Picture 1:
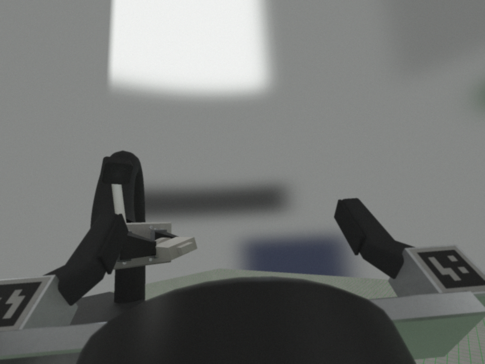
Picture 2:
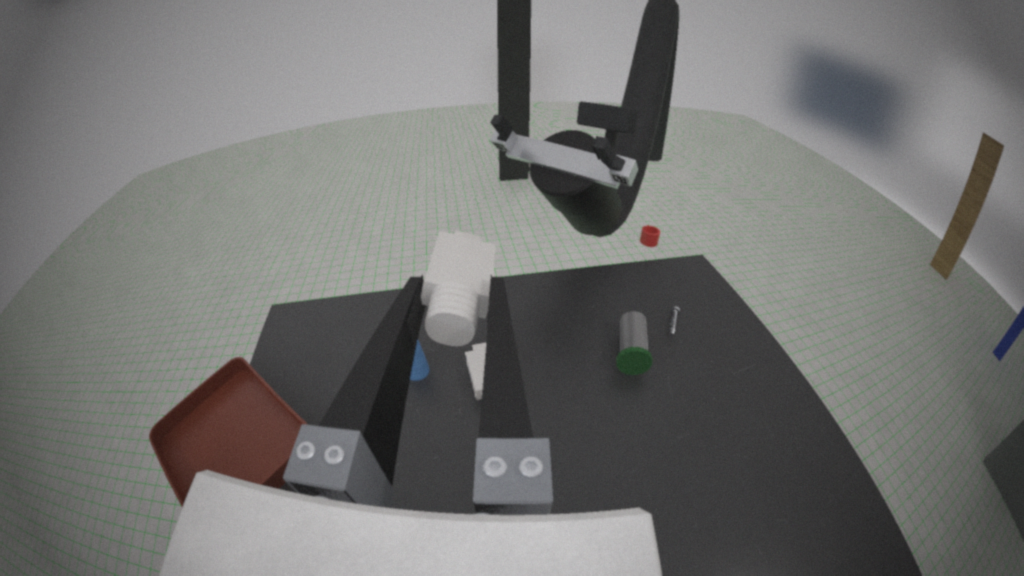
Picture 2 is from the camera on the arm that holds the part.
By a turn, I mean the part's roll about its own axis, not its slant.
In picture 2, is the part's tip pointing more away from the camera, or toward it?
Away
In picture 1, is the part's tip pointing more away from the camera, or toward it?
Toward
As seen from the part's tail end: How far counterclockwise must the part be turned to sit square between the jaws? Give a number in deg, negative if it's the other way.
+17
